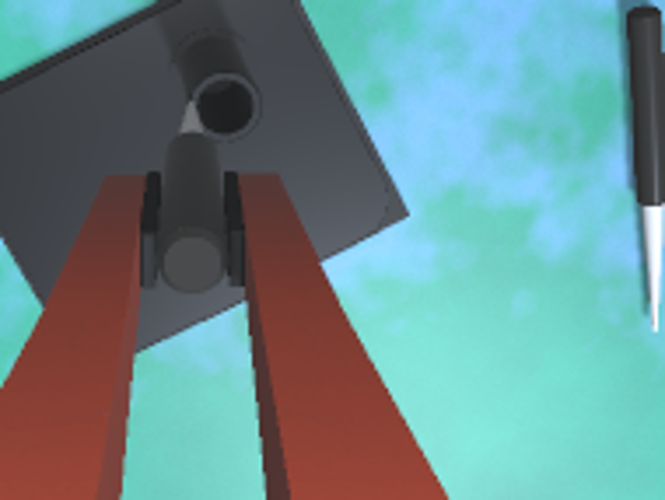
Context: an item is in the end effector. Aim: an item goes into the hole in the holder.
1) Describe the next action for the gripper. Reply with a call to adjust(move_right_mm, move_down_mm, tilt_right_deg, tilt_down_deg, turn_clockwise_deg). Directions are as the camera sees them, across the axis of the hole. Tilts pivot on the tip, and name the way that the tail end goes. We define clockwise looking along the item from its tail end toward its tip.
adjust(7.0, 0.7, 3, 0, 0)
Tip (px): [191, 104]
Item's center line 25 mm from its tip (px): [191, 134]
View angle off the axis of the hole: 14 degrees
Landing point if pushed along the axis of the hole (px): [191, 104]
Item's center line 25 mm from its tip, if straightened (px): [197, 134]
